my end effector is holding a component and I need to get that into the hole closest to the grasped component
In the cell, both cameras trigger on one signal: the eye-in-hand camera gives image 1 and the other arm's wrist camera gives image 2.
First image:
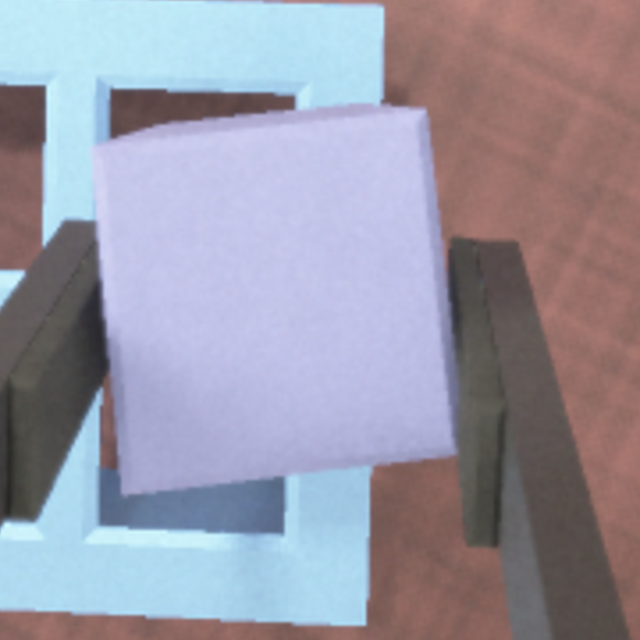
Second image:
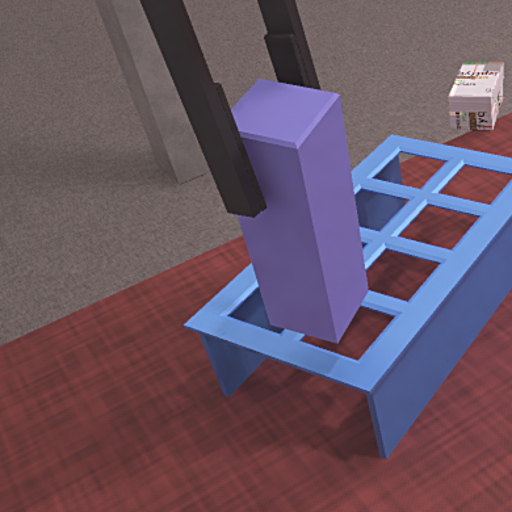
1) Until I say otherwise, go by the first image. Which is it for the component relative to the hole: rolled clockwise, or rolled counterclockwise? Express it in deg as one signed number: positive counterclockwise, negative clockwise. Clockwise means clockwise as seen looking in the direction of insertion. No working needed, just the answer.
8
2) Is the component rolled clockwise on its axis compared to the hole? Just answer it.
No
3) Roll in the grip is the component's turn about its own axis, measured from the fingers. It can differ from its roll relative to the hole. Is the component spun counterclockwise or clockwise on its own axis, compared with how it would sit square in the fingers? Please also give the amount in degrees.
9° counterclockwise
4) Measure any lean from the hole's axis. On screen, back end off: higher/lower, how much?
Higher, 6°
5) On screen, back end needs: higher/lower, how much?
Lower, 6°
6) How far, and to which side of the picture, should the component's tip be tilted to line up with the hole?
5° to the right
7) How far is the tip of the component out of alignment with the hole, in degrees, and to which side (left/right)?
5 degrees, left
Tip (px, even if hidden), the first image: [271, 214]
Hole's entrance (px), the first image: [199, 186]
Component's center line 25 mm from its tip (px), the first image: [272, 232]
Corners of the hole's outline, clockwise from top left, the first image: [108, 88], [296, 94], [291, 284], [103, 277]
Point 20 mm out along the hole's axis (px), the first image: [180, 212]
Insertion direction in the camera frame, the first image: [0.04, 0.00, 1.00]
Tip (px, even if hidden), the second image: [320, 309]
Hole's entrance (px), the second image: [347, 326]
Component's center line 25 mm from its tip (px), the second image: [309, 258]
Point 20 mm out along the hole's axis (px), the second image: [337, 285]
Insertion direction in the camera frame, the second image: [0.10, 0.70, 0.71]
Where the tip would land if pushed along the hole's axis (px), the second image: [329, 345]
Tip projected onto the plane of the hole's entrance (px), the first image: [280, 191]
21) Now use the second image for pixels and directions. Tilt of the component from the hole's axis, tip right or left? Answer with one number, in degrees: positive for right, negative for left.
-1
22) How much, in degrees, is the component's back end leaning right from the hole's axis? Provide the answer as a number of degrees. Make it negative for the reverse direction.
1
